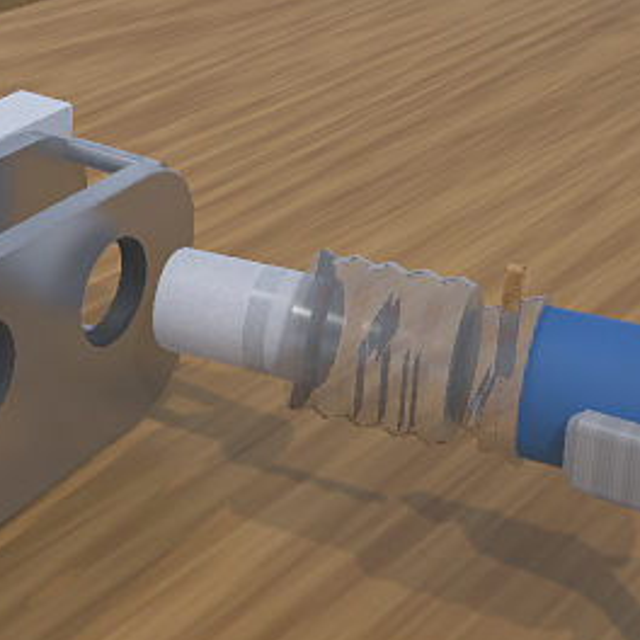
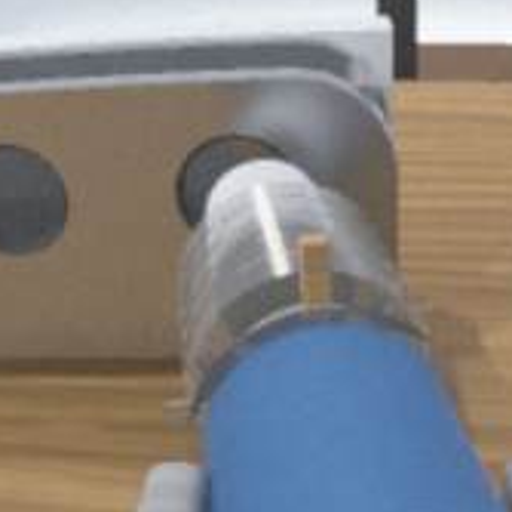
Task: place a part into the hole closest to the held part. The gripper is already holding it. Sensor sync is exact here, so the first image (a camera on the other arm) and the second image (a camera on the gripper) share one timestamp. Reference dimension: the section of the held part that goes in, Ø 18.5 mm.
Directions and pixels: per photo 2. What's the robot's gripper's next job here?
Tilt the part's back end 9° left and 4° away from the camera, pivoting on its tip. Shift the part 4.9 mm left and 1.1 mm away from the camera. Then guide it straight in.
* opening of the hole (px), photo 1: x=114, y=292
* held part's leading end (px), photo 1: x=172, y=297
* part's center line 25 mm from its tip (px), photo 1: x=310, y=329
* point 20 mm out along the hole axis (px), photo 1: x=212, y=327
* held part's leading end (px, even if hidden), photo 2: x=263, y=214
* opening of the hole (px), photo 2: x=236, y=194
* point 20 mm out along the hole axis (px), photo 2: x=224, y=243
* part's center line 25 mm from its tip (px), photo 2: x=282, y=281
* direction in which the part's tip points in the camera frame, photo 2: [-0.14, -0.39, 0.91]
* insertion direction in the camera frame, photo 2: [0.03, -0.42, 0.91]
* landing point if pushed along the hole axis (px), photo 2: x=266, y=194
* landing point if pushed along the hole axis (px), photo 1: x=130, y=282
